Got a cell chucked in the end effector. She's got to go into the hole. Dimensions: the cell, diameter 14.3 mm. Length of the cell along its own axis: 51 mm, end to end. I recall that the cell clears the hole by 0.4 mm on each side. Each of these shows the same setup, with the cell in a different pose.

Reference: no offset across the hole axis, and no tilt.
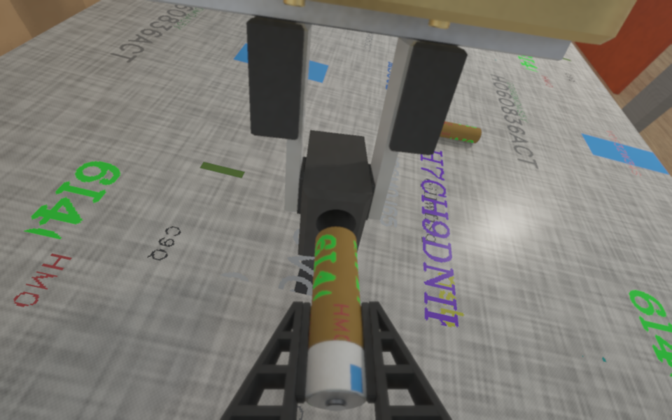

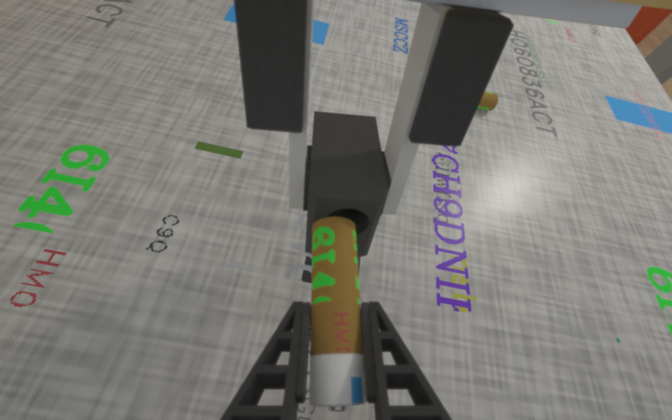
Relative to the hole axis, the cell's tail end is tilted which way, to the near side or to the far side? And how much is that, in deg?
11° to the far side
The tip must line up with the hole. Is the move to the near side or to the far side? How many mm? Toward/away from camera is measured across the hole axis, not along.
0.2 mm to the far side
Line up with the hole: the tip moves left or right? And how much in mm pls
4.4 mm right
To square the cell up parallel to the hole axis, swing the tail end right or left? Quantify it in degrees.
1° left
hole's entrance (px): (347,223)
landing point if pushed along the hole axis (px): (333,223)
